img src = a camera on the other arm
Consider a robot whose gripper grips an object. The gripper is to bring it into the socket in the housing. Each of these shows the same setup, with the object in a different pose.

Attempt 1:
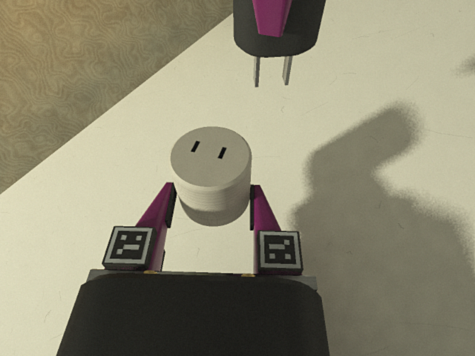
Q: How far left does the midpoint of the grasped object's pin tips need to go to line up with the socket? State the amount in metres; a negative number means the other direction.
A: 0.0271

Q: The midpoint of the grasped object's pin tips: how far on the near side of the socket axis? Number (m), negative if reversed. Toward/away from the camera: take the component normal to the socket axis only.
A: -0.0212

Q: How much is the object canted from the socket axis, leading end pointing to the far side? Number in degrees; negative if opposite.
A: 0

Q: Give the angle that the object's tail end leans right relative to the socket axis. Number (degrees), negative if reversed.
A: 0

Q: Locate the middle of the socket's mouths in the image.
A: (208, 149)

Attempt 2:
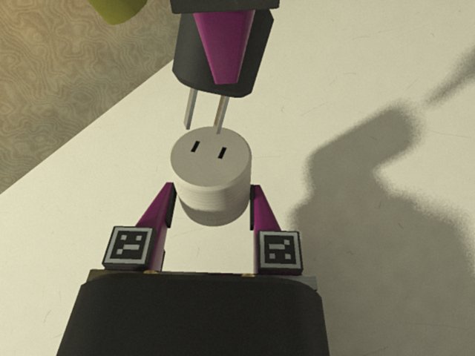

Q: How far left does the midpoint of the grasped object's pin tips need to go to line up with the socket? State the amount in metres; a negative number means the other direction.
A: -0.0019

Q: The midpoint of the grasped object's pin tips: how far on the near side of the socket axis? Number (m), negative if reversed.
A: -0.0011

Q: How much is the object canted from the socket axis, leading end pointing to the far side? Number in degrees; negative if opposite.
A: -22

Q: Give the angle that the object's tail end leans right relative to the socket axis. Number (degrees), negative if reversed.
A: 20

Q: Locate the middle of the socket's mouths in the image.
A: (208, 149)

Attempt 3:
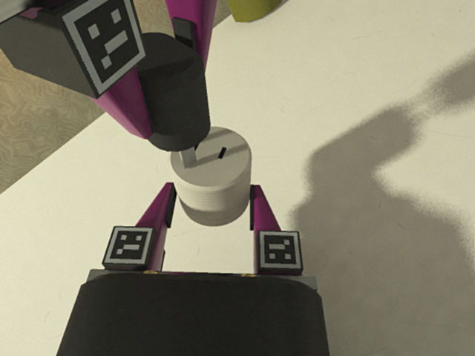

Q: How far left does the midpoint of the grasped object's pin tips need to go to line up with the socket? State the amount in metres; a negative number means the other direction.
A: -0.0124

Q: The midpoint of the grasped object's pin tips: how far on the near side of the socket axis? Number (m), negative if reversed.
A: 0.0013

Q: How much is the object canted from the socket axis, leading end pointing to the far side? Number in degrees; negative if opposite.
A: 0

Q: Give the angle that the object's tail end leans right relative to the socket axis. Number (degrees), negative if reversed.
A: 0

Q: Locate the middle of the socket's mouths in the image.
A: (208, 149)

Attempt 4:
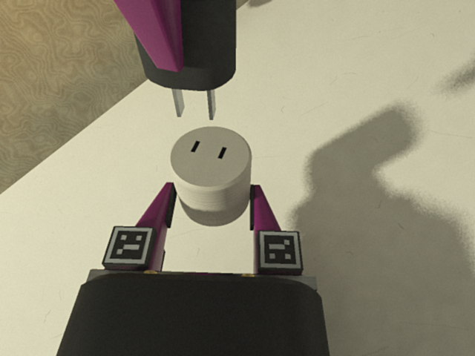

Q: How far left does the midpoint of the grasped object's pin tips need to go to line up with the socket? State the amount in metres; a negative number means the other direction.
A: -0.0028

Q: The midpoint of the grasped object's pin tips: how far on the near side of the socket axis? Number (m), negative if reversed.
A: -0.0026

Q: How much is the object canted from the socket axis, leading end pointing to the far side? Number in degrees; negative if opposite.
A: -2

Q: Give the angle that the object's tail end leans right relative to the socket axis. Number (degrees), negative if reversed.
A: 1

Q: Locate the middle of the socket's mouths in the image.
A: (208, 149)

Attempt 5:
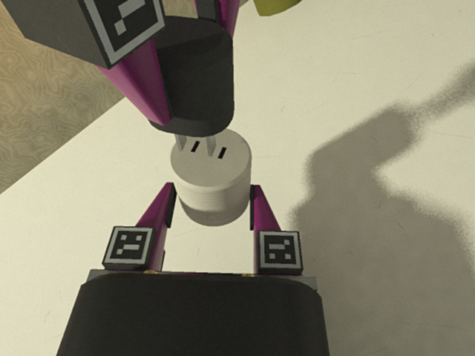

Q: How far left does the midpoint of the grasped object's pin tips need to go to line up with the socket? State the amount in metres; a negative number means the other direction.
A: -0.0046

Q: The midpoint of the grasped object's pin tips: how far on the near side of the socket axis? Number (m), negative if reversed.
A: 0.0051

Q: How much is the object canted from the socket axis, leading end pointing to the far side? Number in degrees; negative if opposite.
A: 0

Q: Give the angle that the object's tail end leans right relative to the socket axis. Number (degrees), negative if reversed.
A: 0

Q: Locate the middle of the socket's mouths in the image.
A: (208, 149)

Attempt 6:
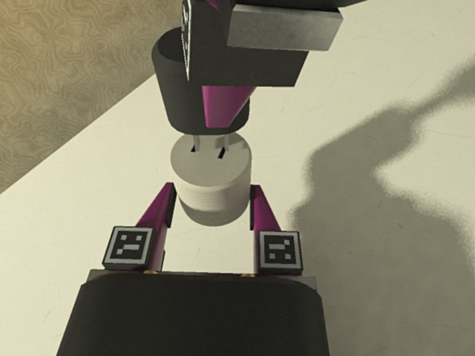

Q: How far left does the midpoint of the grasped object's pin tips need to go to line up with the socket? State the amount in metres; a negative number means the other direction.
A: 0.0018

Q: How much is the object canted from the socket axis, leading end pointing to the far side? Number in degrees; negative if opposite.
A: 1

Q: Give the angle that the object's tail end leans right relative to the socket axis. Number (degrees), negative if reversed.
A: 0

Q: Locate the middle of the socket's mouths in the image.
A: (208, 149)

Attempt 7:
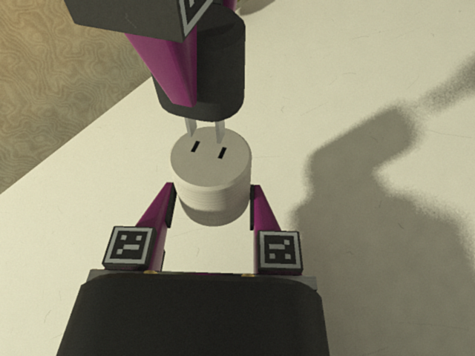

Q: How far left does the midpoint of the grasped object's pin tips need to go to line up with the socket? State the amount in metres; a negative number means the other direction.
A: 0.0000

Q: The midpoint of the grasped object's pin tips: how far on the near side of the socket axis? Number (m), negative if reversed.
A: 0.0000

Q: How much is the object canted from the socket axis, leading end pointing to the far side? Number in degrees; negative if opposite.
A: 0

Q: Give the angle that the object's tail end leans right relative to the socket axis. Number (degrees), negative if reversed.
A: 0

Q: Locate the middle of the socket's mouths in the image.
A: (208, 149)

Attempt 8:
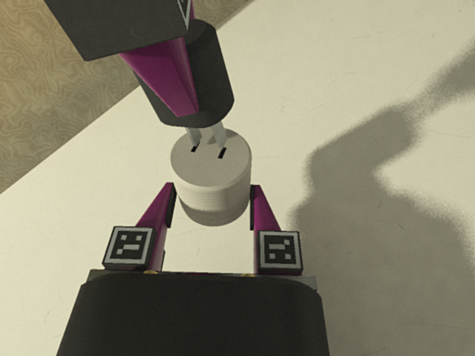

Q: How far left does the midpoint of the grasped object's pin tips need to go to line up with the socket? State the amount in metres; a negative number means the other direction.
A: 0.0012

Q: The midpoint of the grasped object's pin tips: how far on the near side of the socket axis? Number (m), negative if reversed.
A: -0.0011

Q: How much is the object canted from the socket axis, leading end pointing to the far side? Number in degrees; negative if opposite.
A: -5

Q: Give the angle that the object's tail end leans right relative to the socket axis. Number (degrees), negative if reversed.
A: -12

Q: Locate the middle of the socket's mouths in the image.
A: (208, 149)
